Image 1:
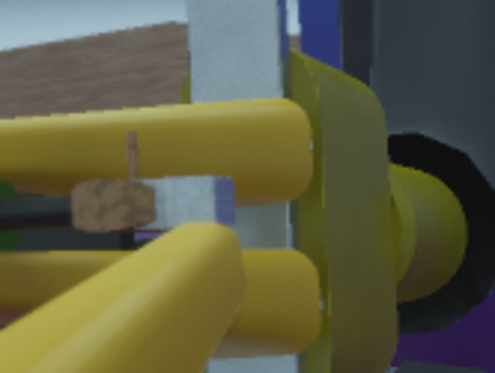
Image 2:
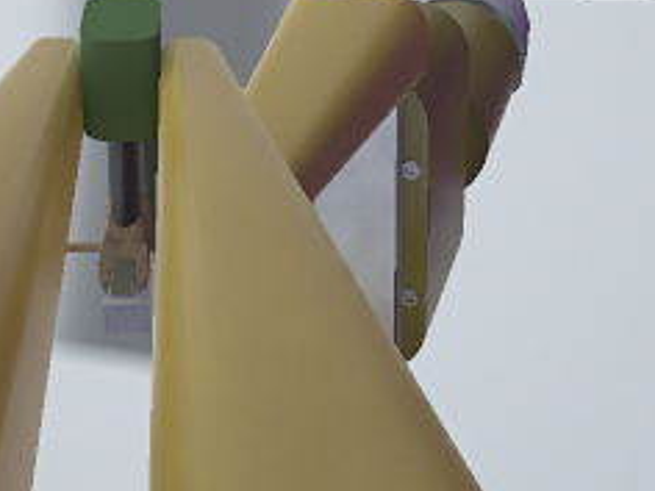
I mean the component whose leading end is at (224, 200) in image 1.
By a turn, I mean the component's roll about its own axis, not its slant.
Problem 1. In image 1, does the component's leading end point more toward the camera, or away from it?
toward

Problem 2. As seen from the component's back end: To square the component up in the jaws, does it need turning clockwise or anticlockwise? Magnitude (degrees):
0°
